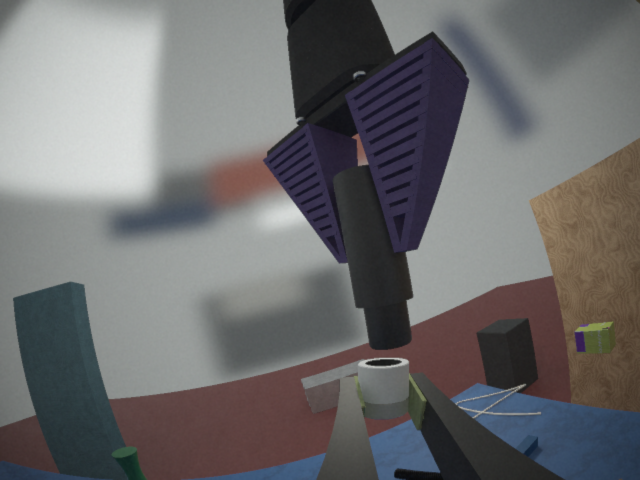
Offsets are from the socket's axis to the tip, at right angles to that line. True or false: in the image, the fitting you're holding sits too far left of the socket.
False
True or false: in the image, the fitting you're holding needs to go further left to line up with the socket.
True
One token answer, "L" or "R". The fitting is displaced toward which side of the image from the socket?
R
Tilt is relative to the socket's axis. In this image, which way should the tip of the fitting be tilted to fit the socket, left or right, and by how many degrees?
Left, 7 degrees
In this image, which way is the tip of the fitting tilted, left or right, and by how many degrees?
Right, 7 degrees
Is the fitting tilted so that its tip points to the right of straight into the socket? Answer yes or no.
yes
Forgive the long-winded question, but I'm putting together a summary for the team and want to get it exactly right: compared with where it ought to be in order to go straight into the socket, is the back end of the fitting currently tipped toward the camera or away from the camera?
Toward
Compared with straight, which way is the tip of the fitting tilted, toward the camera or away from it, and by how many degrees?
Away from the camera, 7°
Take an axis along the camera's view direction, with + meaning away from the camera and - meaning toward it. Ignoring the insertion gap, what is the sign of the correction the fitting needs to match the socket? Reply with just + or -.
+
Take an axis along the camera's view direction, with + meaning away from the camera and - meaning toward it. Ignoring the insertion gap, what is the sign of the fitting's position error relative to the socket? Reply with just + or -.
-
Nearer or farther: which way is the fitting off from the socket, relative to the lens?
Nearer
